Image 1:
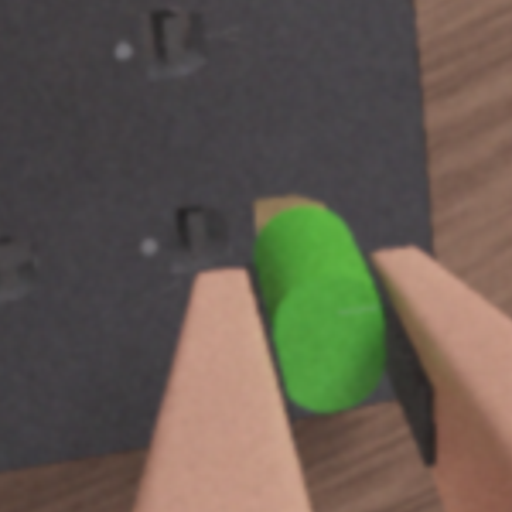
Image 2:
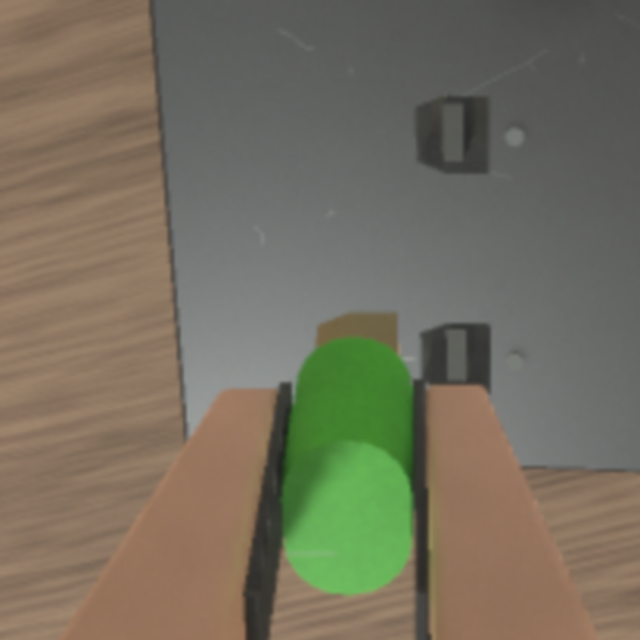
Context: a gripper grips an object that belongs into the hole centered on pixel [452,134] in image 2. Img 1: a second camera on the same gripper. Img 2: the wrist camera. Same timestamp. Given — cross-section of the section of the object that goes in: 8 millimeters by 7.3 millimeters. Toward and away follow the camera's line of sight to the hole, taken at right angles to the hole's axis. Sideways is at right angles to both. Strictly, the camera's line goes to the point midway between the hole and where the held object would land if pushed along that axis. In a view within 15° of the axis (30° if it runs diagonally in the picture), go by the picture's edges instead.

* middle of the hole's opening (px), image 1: x=198, y=237
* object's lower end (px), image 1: x=291, y=231
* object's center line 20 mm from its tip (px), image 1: x=313, y=296
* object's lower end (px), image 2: x=358, y=351
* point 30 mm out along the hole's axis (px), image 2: x=414, y=223
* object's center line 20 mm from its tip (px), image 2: x=352, y=448
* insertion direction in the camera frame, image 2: [0.11, -0.37, 0.92]
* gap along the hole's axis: 35.2 mm
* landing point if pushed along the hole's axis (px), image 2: x=411, y=227
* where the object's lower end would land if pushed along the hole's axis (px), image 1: x=224, y=154
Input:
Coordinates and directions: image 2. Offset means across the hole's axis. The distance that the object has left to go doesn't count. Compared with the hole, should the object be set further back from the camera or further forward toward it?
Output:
Further forward
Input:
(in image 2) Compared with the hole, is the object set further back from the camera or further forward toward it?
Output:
Further back
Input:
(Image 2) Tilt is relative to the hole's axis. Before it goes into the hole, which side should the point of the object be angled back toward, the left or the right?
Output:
It should be angled back toward the right.
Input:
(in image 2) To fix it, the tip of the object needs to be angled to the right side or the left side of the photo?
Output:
It needs to be angled to the right side.
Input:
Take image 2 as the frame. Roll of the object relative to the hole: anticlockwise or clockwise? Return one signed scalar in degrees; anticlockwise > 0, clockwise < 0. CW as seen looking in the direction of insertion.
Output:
0
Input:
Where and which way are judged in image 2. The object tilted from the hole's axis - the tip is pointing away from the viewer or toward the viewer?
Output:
away
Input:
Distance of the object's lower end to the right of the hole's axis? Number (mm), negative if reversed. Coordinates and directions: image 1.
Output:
3.2
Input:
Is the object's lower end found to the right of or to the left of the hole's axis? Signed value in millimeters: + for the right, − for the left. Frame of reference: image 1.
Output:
3.2
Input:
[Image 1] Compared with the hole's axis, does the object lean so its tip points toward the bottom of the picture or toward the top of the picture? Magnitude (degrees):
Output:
up, 1 degree
